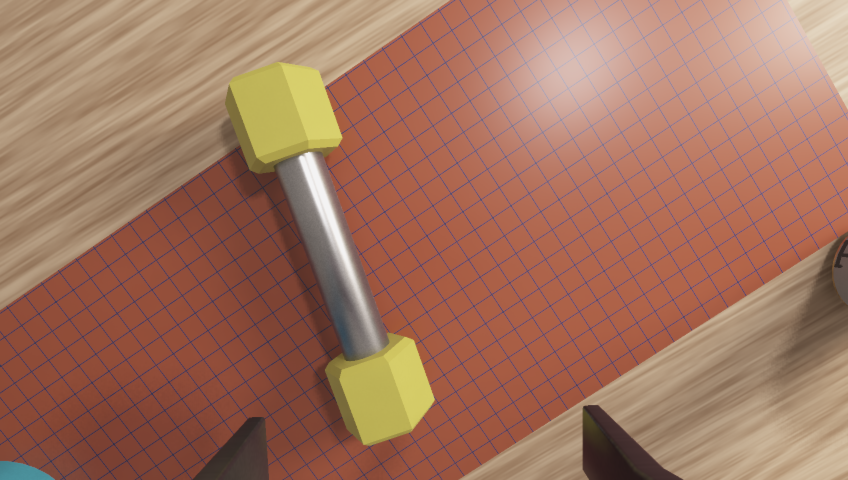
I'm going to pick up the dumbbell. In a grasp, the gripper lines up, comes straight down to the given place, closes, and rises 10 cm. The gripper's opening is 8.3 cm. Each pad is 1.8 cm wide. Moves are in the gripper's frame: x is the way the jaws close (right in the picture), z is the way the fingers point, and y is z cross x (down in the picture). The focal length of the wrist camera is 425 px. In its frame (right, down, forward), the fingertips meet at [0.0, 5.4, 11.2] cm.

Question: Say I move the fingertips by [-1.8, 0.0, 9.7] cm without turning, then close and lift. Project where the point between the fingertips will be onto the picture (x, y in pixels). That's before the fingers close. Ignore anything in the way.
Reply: [384, 334]

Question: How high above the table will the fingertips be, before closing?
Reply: 2.7 cm

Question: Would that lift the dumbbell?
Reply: No.
